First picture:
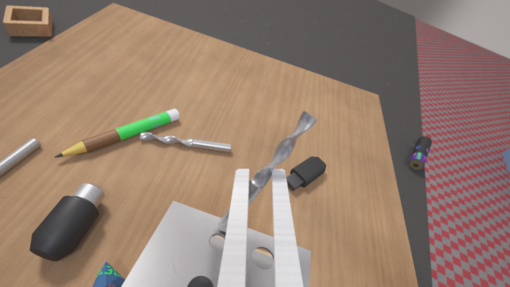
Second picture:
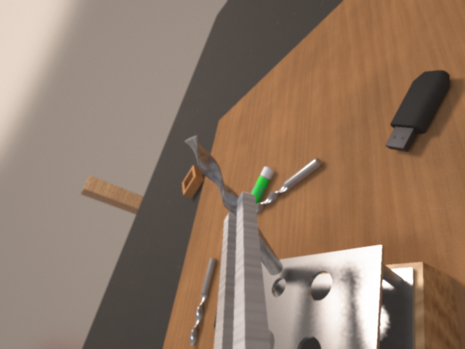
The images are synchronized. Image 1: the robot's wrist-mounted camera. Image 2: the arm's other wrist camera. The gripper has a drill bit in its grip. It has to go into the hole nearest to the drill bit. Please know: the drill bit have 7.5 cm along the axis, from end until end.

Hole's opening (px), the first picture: (218, 241)
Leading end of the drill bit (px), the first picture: (223, 227)
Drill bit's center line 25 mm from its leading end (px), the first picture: (248, 194)
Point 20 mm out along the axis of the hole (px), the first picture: (226, 219)
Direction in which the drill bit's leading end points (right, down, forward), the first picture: [-0.56, 0.76, 0.33]
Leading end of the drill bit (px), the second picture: (276, 270)
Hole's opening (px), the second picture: (278, 286)
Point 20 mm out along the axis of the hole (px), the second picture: (245, 268)
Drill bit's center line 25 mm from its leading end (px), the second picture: (251, 231)
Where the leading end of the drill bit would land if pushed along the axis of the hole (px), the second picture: (281, 273)
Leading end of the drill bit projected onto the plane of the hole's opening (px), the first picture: (221, 230)
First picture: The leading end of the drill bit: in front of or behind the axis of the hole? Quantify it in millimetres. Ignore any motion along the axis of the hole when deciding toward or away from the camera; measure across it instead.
6.7 mm behind
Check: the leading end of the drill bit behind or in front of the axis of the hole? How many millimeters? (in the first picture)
6.7 mm behind
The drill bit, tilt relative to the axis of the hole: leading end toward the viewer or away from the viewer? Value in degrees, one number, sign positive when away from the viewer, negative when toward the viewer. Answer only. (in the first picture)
-17
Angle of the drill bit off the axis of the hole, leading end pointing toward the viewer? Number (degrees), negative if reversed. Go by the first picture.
17
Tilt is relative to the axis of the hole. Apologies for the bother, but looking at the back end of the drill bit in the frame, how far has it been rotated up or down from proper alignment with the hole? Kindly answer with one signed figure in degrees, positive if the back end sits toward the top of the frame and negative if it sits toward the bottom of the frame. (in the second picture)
+20°
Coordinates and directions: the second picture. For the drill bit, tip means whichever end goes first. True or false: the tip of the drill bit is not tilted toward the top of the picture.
True
